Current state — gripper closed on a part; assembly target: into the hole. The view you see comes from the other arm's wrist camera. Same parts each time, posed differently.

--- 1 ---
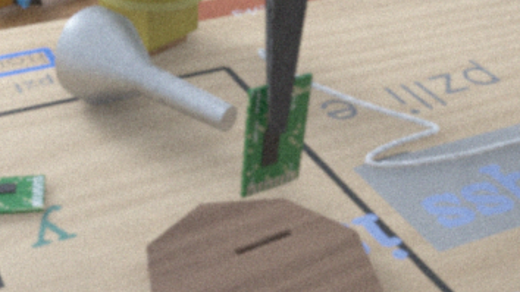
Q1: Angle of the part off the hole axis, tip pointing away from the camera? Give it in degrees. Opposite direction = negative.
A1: 0
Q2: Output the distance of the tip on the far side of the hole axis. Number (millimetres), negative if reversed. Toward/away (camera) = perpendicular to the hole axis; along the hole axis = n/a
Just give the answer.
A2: 0.0
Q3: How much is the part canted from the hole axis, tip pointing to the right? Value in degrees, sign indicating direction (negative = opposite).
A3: 0
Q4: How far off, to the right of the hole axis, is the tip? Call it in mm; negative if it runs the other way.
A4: 0.0
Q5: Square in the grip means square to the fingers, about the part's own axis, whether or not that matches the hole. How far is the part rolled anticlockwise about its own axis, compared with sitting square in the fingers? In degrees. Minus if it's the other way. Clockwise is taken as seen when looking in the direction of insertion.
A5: 30
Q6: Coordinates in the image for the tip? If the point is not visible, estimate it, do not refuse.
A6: [269, 187]

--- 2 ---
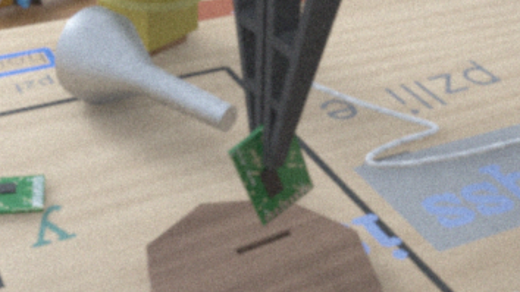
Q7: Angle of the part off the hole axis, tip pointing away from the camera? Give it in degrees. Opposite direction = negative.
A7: 16
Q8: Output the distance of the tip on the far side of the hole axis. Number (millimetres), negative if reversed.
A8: 5.6
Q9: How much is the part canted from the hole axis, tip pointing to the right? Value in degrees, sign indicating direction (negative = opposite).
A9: 19
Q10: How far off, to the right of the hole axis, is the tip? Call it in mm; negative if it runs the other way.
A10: 6.4
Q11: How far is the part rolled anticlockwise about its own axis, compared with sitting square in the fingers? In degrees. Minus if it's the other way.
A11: 0
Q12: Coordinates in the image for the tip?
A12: [288, 206]

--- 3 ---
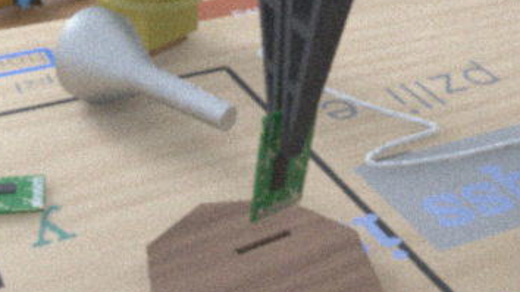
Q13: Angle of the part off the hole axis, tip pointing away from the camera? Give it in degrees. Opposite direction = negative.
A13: -1
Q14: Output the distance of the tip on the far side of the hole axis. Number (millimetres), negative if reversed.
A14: -4.2
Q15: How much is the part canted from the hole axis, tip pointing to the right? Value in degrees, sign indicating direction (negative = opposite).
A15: -2
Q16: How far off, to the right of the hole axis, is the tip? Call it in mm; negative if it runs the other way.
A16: 2.6
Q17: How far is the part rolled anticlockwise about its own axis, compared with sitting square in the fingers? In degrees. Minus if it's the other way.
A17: 17
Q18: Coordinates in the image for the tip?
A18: [275, 211]

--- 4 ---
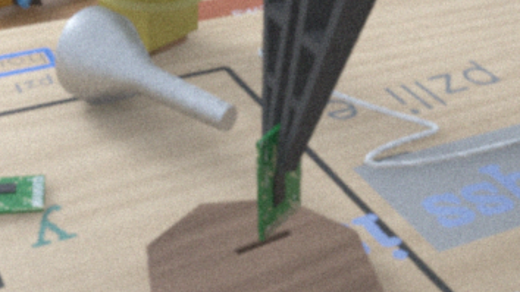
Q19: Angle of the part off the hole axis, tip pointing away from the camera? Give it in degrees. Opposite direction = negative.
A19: 1
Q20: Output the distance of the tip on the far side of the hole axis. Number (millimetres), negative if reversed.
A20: -2.5
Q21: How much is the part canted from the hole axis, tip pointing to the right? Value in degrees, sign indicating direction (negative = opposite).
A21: 5
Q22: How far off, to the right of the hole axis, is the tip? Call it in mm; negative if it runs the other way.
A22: 4.4
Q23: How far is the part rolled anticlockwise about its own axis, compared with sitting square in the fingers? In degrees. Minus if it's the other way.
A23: 26
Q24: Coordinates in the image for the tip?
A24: [280, 223]

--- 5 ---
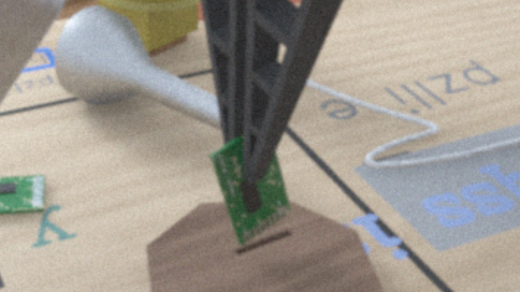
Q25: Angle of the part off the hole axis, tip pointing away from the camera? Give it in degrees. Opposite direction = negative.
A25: 4
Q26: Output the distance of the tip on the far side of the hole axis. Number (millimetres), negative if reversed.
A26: 0.0
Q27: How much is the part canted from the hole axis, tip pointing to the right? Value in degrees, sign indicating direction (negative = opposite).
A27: 17
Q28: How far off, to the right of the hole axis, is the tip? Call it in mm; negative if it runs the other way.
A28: 0.0
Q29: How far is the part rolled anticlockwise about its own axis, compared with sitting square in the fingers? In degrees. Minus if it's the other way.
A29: 3
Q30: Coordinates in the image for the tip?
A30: [265, 227]

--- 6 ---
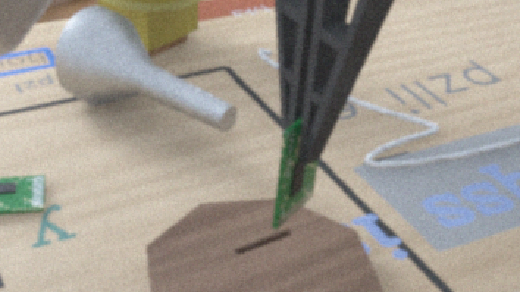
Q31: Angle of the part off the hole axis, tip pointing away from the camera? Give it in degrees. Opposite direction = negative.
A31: 3
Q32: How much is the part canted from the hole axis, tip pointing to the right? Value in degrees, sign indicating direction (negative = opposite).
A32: 0
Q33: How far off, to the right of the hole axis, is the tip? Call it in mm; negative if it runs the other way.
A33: 8.0
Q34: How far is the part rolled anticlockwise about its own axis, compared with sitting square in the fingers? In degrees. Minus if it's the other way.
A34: 21
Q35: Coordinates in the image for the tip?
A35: [292, 212]

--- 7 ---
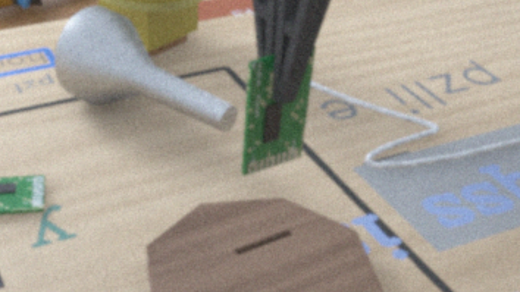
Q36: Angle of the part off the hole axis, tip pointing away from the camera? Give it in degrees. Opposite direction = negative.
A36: 0
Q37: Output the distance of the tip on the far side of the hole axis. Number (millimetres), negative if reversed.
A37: -0.1
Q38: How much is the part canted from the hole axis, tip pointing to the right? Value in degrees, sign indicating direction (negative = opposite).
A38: 0
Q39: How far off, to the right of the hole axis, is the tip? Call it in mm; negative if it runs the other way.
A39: -0.1
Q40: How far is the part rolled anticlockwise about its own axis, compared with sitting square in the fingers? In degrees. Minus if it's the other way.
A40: 0
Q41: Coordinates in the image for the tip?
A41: [271, 165]

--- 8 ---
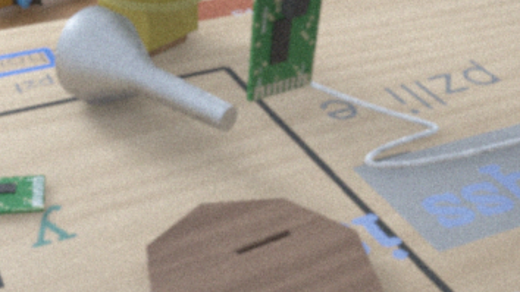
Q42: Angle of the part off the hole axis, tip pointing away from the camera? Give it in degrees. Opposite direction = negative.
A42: 0
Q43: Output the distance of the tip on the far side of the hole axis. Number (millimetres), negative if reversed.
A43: 0.0
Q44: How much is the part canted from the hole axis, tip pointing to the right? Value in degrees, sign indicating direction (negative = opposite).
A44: 0
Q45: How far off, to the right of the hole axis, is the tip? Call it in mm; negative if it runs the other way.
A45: 0.0
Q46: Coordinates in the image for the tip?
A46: [279, 92]
